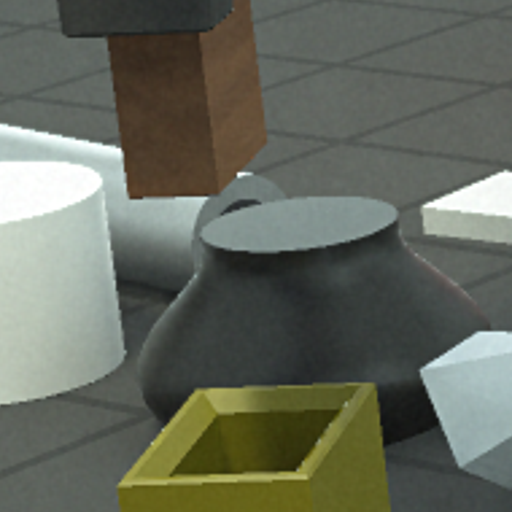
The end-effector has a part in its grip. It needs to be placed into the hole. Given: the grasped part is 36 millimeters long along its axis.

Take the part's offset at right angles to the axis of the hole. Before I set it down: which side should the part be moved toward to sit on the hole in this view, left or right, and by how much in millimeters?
Right, 2 millimeters
